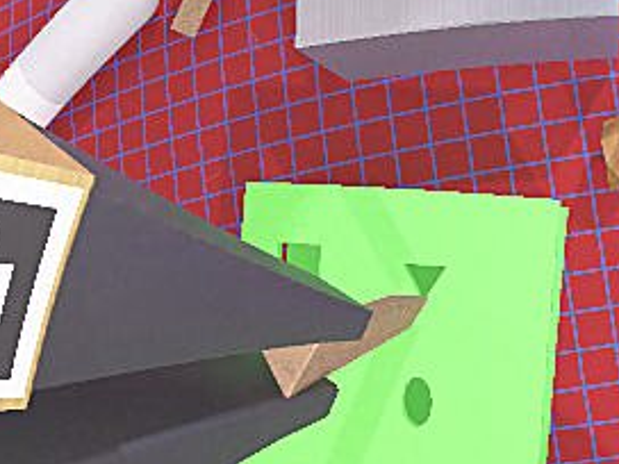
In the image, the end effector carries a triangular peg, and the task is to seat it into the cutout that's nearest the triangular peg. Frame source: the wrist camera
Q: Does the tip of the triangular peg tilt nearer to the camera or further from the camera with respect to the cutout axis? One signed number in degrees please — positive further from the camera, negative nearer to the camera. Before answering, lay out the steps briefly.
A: Tip at [410, 306]
50 mm back along its center line: [355, 330]
If it were straight, that would be at [338, 326]
The difference has a component of 14.7 px nearer to the camera
At about 5.02 px/mm, that's 14.7 / 5.02 = 2.9 mm
Its tail end leans asin(2.9 / 50) = 3° that way, so its tip points further from the camera
=> 3
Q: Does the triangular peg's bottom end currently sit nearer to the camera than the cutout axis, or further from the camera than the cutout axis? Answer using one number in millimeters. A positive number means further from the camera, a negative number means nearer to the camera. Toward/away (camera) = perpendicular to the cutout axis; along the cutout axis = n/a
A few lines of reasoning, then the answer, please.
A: Tip at [410, 306], cutout at [423, 277]
Gap along the axis ≈ 8.3 mm
Pushed straight in, it lands at [419, 304]
Its miss has a component of 9.7 px further from the camera
Scale that way ≈ 3.71 px/mm
Offset = 9.7 / 3.71 = 2.6 mm
=> 2.6
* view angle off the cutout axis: 15°
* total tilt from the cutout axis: 4°
